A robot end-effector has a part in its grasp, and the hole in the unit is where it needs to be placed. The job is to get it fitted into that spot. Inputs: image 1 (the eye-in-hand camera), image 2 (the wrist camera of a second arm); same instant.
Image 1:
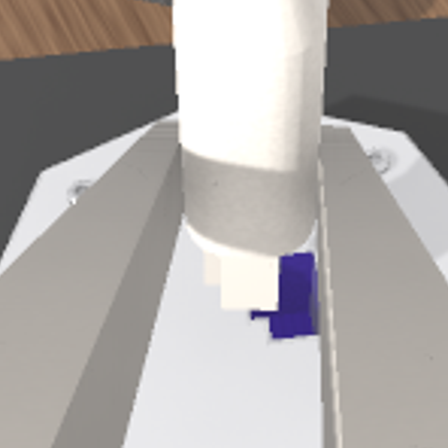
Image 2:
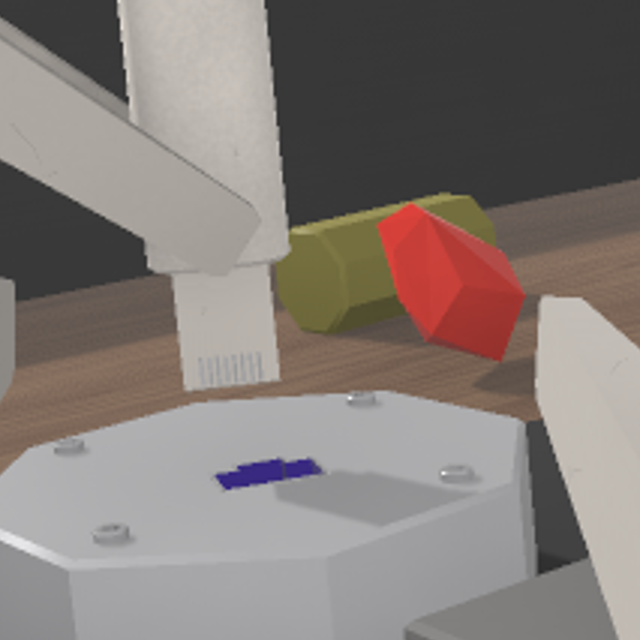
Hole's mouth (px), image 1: (293, 294)
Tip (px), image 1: (251, 269)
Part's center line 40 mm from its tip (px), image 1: (251, 47)
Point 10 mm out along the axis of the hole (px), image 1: (294, 251)
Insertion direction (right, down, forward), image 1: [-0.03, 0.66, 0.75]
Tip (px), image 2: (232, 381)
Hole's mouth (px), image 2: (269, 474)
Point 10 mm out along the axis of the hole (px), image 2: (260, 393)
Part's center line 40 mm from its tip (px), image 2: (197, 55)
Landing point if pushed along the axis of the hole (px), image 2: (241, 465)
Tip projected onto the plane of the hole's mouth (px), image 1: (251, 315)

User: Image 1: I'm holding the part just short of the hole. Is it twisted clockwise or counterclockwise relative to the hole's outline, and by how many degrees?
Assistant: Clockwise, 10 degrees.

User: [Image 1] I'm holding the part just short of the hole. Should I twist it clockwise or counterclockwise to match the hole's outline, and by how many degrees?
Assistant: Counterclockwise, 10 degrees.

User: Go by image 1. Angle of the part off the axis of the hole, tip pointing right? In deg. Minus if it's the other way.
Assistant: 0

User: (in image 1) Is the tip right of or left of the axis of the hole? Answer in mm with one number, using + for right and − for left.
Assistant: -5.2
